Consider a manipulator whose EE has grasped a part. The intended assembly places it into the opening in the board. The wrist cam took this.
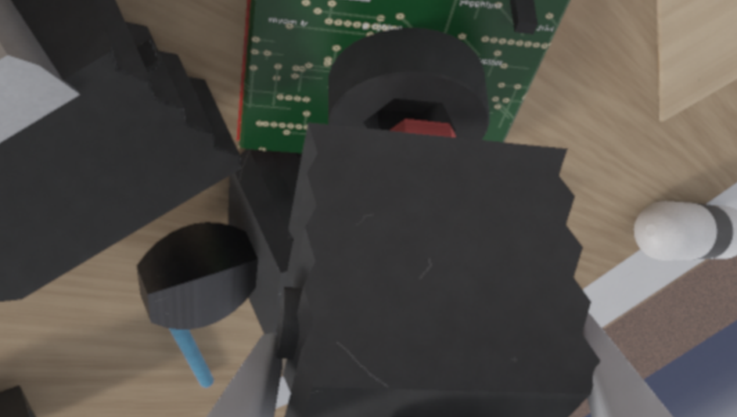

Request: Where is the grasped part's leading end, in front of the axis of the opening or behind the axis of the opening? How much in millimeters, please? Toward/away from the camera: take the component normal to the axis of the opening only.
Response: in front, 8.8 mm
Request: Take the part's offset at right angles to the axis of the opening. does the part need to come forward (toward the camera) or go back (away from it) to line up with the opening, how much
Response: back, 8.8 mm
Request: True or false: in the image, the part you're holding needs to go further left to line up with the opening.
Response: True
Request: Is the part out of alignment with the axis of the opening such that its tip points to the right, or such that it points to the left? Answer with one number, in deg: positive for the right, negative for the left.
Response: +1
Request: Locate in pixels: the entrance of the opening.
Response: (409, 126)
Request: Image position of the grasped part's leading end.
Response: (419, 144)
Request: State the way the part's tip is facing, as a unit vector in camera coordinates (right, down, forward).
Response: [-0.07, -0.85, 0.53]
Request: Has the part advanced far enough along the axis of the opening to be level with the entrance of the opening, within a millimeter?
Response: no
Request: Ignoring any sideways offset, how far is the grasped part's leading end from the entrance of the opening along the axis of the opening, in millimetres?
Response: 10.4 mm
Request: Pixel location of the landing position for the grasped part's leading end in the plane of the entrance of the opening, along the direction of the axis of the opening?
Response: (415, 93)
